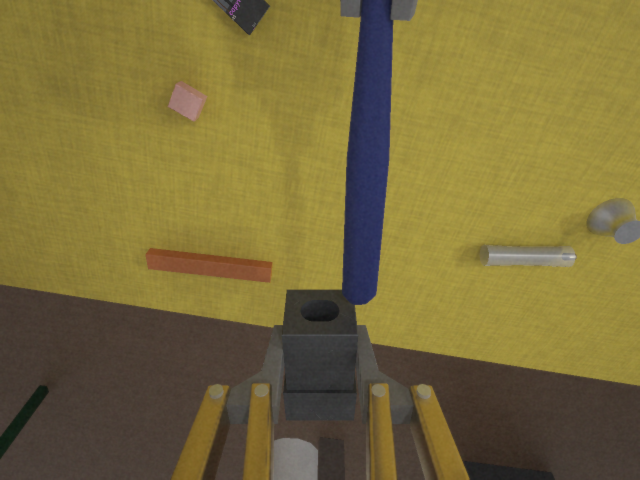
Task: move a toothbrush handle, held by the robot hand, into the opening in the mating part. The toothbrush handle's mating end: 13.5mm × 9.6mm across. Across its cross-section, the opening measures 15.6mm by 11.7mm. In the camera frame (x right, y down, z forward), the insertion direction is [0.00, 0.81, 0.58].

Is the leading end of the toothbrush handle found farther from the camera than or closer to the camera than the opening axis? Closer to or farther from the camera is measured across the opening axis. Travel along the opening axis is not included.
farther
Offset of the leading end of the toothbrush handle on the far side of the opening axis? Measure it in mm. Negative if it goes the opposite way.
2.3
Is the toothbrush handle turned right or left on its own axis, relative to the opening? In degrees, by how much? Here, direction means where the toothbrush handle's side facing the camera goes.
3° right
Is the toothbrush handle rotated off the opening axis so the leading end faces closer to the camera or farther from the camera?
closer
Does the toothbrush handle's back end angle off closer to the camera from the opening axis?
no
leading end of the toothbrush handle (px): x=358, y=300
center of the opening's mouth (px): x=320, y=310
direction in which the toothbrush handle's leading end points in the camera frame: [0.00, 0.87, 0.50]
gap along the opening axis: 4.7 mm
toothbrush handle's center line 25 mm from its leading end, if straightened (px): x=363, y=249
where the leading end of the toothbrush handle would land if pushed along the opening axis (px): x=357, y=308
